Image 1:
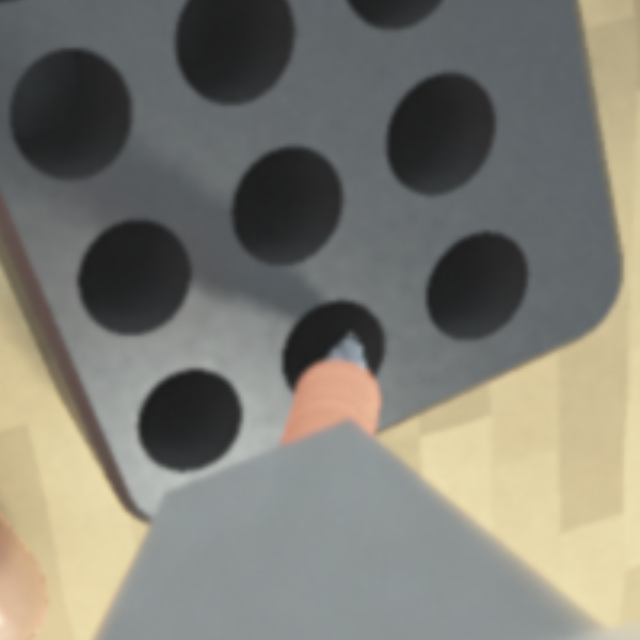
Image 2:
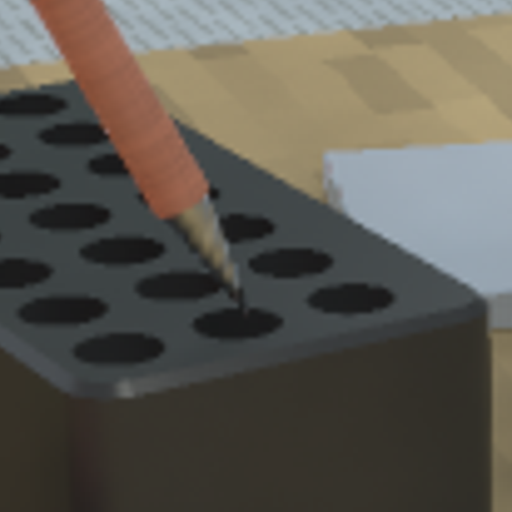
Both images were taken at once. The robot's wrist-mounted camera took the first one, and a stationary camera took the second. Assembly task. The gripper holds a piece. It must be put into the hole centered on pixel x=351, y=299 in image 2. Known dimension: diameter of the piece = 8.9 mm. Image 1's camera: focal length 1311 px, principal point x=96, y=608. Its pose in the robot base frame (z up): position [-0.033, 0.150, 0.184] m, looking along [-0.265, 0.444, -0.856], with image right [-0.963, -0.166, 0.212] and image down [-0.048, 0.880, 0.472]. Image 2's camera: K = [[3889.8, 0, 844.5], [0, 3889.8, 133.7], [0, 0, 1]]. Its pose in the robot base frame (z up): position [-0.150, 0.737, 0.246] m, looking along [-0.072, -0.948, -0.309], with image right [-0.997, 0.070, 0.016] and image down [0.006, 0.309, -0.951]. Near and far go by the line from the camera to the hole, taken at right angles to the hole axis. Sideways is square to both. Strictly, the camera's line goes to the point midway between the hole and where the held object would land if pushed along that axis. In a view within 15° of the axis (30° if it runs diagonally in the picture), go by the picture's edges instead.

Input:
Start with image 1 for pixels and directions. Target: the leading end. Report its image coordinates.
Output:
x=352, y=336

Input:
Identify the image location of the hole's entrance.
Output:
x=477, y=287

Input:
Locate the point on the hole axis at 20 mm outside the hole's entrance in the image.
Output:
x=562, y=335

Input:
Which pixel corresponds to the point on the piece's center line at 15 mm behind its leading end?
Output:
x=341, y=379

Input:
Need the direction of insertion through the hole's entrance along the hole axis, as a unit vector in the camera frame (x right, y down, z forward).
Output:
[-0.21, -0.47, 0.86]

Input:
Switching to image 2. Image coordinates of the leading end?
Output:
x=249, y=315

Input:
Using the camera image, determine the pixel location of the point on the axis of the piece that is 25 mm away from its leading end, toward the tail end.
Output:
x=170, y=179

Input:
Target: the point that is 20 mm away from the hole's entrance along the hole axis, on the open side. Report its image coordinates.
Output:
x=348, y=174

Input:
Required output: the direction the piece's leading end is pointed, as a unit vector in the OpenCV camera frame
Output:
[0.40, 0.82, 0.41]

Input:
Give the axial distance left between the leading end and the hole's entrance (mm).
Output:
0.3

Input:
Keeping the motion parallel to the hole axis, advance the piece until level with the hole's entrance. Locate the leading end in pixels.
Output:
x=249, y=317

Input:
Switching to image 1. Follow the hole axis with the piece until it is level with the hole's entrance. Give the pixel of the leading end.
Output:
x=351, y=335

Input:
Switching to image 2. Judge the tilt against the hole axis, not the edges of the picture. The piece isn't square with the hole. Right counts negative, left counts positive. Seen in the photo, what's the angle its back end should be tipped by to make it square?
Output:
-26°

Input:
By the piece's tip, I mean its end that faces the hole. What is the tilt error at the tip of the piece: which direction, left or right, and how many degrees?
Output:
Right, 26°

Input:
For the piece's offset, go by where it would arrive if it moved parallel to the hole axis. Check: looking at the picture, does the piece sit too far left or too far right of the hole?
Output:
Too far left

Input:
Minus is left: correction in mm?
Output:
15.3 mm

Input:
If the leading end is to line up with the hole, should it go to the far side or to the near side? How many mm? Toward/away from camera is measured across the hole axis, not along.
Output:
6.5 mm to the far side

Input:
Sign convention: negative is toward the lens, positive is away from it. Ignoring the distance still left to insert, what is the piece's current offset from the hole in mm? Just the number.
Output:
-6.5

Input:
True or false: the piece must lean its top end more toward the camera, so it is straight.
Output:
False

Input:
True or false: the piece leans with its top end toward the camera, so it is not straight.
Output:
True

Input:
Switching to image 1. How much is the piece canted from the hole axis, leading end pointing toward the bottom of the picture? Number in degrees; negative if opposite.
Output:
-15

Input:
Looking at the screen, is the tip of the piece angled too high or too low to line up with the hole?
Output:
Too high

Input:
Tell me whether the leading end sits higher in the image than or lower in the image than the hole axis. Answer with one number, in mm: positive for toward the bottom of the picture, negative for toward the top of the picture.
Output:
12.7
